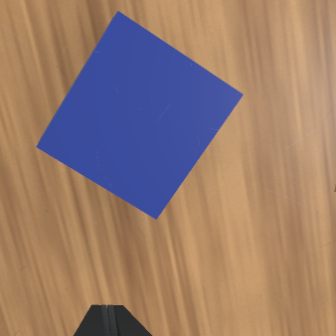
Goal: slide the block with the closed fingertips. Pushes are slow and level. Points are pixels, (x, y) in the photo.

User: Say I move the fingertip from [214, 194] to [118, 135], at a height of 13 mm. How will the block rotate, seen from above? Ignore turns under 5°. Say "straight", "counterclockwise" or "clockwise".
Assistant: clockwise
